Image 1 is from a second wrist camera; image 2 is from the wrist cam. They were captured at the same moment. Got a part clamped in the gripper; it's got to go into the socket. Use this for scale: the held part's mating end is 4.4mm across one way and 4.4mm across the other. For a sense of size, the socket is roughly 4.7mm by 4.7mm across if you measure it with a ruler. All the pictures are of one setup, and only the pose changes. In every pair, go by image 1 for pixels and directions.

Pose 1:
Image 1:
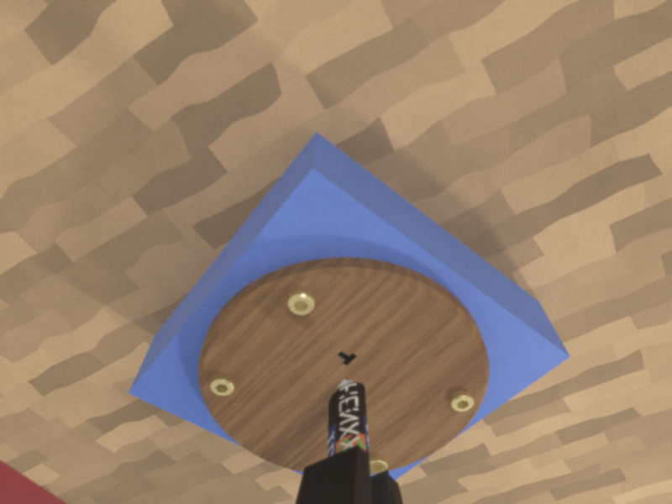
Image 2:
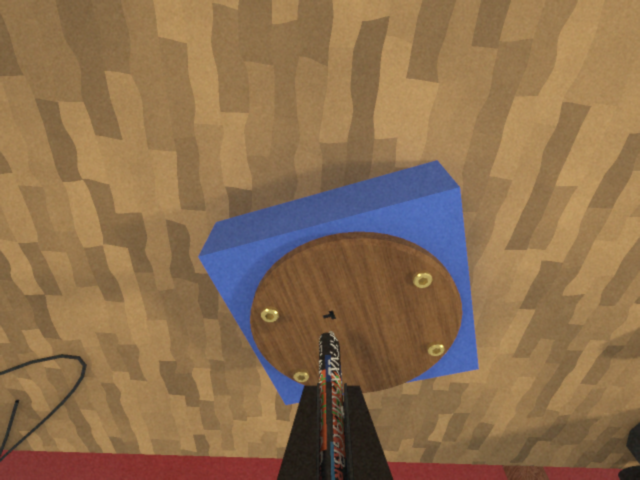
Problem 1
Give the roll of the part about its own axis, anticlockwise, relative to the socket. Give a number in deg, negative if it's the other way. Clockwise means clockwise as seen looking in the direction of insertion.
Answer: 0.0
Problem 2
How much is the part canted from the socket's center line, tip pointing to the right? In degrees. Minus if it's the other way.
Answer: 0.1
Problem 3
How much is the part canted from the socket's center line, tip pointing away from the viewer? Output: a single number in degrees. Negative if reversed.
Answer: -0.1
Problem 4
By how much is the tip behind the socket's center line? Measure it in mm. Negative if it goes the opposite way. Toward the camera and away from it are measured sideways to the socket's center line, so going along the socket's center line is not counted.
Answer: 0.0
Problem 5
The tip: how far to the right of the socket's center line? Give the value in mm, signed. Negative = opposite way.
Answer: 0.0
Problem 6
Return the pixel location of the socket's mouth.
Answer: (345, 357)
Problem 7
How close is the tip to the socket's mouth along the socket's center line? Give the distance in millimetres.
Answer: 9.1 mm

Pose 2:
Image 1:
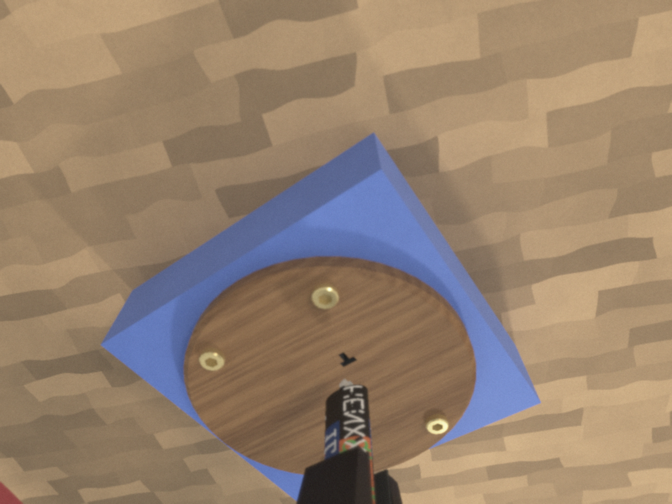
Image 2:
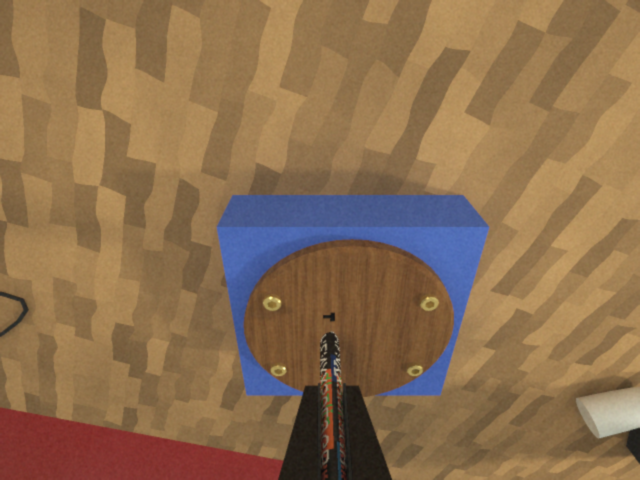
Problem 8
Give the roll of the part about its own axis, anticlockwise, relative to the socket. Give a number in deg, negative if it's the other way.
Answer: 0.0
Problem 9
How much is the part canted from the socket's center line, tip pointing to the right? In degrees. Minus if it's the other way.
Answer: 0.0
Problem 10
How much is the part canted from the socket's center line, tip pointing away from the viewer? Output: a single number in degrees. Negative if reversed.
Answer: 0.0
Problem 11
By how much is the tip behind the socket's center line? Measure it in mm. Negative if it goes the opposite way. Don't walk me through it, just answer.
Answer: 0.0
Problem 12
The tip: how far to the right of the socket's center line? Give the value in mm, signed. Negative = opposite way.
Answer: 0.0
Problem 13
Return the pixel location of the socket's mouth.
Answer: (345, 358)
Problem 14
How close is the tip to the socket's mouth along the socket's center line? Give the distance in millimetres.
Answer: 8.5 mm

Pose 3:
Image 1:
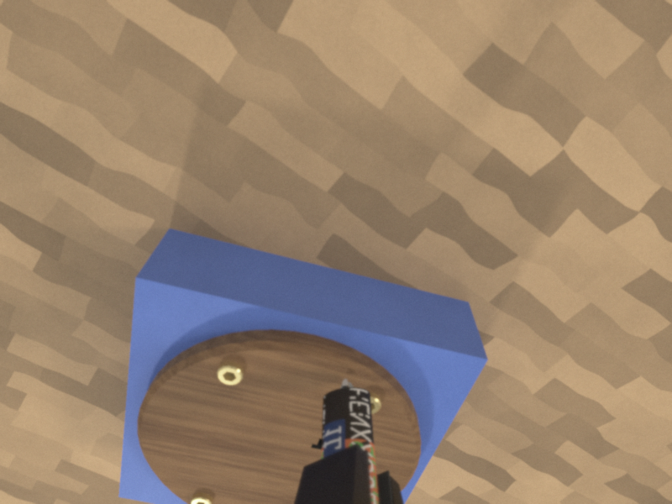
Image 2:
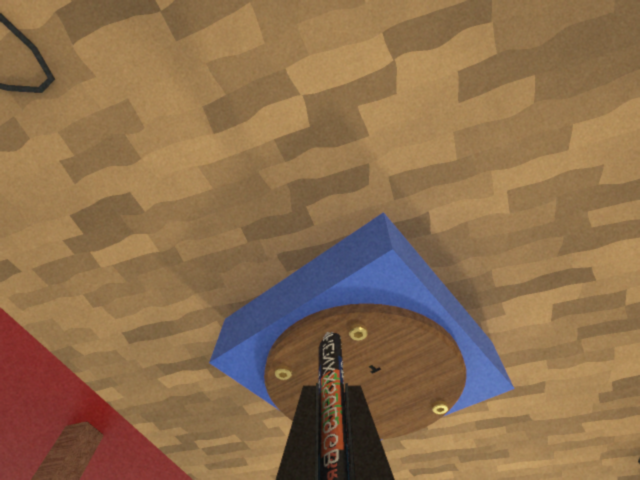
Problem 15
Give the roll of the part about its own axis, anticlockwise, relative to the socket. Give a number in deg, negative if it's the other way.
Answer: 25.2
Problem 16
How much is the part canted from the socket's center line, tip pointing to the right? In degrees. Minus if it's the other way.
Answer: -1.8
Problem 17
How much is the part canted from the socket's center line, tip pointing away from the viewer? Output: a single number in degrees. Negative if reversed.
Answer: -1.3
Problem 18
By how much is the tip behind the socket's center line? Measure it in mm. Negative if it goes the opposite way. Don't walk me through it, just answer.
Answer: -27.4
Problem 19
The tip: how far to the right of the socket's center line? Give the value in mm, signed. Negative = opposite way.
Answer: 6.4
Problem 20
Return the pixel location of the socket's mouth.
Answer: (320, 444)
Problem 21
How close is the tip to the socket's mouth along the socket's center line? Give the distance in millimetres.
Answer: 1.6 mm

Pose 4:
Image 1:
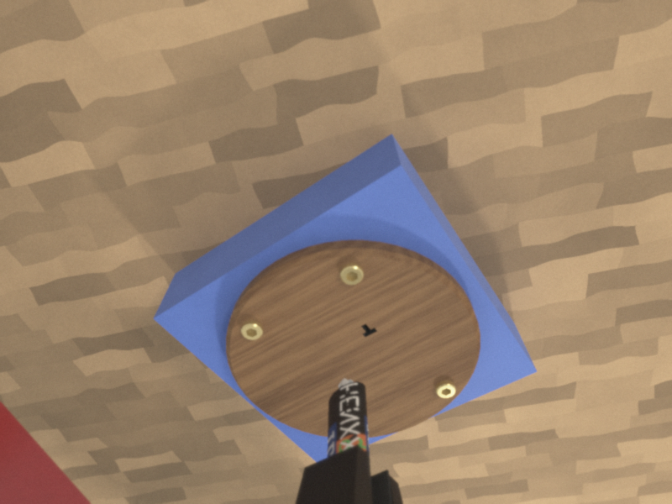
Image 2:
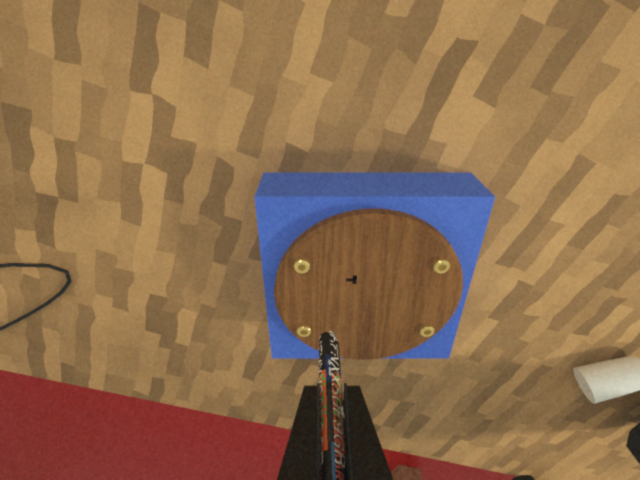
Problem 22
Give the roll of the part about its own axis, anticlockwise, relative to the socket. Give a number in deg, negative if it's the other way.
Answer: 15.2
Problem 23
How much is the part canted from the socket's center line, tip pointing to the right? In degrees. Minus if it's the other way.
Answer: 0.3
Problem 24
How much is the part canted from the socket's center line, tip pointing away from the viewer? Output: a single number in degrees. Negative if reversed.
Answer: -0.6
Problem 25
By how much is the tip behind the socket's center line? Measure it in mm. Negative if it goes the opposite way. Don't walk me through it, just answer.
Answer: -8.1
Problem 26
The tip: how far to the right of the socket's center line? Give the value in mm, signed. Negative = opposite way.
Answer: -6.8
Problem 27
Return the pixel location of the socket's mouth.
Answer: (367, 329)
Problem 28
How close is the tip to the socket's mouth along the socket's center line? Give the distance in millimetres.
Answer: 29.2 mm

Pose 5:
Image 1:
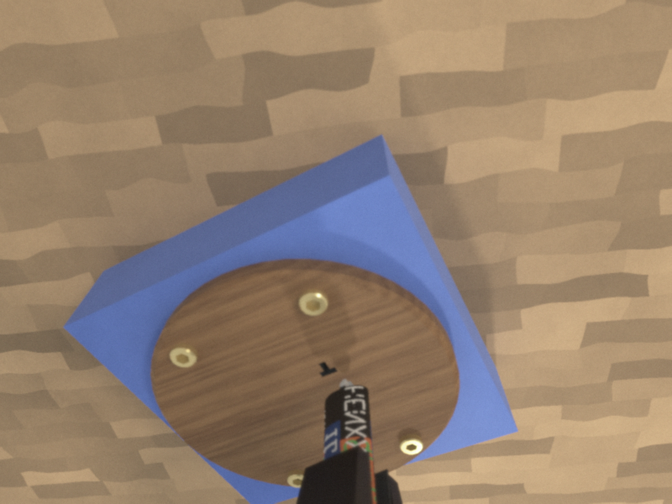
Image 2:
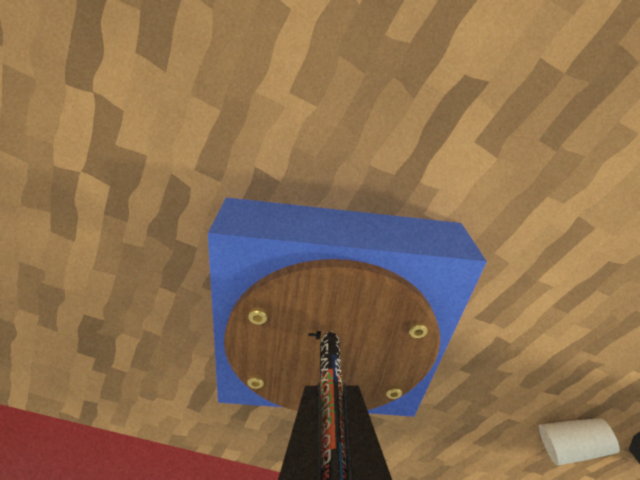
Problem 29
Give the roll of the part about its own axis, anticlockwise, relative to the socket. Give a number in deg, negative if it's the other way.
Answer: 2.4
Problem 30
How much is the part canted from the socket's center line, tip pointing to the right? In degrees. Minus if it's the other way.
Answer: -0.9
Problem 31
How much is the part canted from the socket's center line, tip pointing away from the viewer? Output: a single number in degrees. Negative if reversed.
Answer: 0.5
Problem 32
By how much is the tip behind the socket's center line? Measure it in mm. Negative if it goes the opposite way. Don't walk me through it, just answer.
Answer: 2.9
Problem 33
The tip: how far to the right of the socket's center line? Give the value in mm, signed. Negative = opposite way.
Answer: 5.4
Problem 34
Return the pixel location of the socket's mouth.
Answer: (325, 368)
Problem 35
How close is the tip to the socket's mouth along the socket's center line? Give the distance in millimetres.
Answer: 1.7 mm
